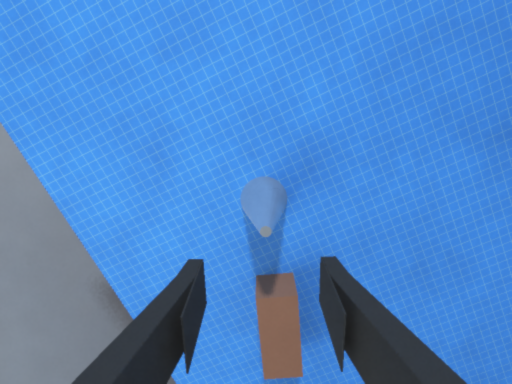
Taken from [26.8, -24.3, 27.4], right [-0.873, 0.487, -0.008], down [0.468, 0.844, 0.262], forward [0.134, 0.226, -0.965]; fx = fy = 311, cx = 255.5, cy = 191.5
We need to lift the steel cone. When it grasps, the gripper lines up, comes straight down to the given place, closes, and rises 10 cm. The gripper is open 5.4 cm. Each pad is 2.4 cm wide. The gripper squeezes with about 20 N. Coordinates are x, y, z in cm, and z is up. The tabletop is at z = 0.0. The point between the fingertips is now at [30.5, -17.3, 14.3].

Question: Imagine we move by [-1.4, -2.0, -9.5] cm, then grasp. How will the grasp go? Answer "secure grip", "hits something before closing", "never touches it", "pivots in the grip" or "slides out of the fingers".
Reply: never touches it

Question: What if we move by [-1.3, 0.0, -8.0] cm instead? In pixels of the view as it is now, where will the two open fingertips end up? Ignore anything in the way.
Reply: [239, 213] and [314, 211]

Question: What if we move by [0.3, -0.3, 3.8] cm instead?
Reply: [175, 335] and [327, 333]

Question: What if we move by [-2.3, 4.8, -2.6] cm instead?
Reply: [290, 305] and [384, 303]

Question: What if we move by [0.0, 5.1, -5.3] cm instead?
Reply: [257, 297] and [338, 296]
